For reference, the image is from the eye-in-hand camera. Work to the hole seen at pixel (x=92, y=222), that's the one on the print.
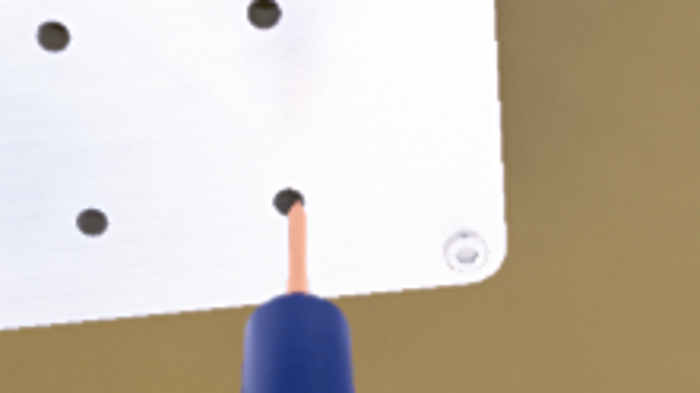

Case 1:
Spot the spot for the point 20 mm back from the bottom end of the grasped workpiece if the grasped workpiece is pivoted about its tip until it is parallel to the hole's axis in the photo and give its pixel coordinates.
[297, 285]
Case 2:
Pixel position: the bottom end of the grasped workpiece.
[297, 202]
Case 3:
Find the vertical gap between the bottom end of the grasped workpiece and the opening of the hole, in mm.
11
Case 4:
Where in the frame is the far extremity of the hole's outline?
[90, 236]
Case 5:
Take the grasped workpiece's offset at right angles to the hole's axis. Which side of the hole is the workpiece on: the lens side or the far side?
the lens side
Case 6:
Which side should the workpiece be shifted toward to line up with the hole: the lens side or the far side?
the far side
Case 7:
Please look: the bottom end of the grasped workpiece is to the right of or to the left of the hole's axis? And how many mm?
26 mm right
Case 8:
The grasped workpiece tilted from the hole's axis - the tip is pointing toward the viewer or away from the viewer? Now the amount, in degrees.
0.0°
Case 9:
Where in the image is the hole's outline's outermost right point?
[108, 225]
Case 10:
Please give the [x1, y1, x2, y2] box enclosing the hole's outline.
[75, 208, 108, 236]
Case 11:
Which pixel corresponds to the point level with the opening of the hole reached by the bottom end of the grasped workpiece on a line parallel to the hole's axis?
[297, 163]
